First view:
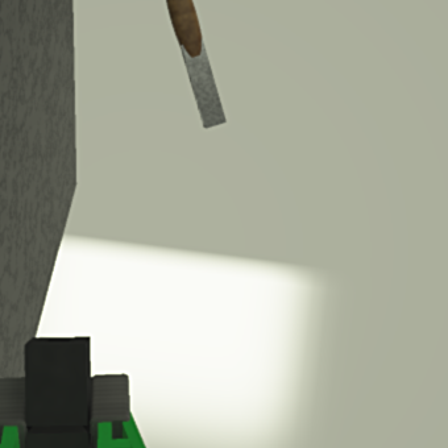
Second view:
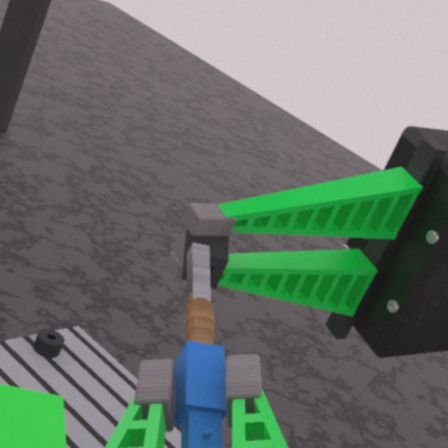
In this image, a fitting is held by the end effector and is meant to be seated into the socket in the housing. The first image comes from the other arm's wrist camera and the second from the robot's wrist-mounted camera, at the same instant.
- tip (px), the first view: (215,125)
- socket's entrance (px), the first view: (58,340)
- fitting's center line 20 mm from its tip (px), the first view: (187,29)
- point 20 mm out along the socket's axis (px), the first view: (56,237)
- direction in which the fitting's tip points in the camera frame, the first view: [0.29, 0.94, 0.17]
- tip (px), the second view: (198,249)
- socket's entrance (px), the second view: (205,270)
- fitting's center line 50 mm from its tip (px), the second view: (201,428)
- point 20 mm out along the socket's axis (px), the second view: (203,307)
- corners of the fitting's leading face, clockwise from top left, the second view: (192,242), (209,246), (203,256), (186,253)
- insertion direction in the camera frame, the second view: [-0.04, -0.53, 0.85]
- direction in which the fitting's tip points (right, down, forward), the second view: [-0.07, -0.76, 0.64]
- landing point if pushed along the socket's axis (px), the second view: (202,174)
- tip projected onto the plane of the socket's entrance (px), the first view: (218,329)
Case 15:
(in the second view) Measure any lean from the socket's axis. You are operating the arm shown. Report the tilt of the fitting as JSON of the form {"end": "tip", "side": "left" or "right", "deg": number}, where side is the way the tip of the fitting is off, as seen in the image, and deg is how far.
{"end": "tip", "side": "left", "deg": 3.3}
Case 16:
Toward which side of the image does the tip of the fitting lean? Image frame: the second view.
Left
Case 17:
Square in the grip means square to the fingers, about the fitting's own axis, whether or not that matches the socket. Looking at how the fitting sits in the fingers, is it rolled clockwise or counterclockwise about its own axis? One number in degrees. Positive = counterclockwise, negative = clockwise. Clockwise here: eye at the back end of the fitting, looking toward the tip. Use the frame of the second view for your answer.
-24.3
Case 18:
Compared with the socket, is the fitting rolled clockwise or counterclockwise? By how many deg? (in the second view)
counterclockwise, 1.0°
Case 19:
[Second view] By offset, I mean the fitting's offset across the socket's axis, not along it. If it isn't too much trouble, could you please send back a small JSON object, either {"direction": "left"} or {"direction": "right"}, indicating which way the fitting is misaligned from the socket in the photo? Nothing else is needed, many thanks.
{"direction": "left"}
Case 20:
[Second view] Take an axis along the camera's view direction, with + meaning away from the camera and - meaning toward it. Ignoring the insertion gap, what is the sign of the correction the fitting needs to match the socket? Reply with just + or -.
+
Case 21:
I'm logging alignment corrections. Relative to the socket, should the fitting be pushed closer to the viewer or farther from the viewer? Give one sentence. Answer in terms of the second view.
It should be pushed farther from the viewer.
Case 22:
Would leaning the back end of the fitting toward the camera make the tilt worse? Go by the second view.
No
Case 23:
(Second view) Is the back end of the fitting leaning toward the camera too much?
No
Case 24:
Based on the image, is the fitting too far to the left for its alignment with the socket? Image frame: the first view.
No
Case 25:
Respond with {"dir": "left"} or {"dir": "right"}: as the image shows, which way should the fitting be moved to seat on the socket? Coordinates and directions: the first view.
{"dir": "left"}
